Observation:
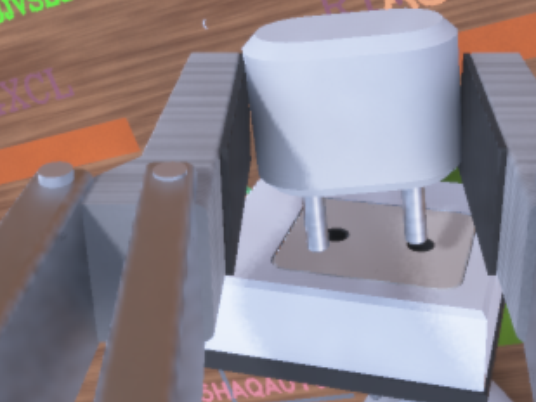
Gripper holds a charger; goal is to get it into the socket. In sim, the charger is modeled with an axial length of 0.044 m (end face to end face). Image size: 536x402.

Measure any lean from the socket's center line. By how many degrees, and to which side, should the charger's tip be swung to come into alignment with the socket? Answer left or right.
4 degrees, left

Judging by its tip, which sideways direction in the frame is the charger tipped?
Right

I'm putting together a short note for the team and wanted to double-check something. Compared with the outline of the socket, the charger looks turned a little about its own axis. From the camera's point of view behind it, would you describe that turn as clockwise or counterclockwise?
Counterclockwise

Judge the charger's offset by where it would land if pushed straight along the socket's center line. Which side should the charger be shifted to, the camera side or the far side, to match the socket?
The far side, 21 mm.

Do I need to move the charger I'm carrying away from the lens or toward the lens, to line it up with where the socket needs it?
I need to move it away from the lens.

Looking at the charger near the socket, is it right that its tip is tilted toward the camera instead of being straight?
Yes

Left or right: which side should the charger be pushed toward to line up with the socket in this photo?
right

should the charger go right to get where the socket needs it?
yes
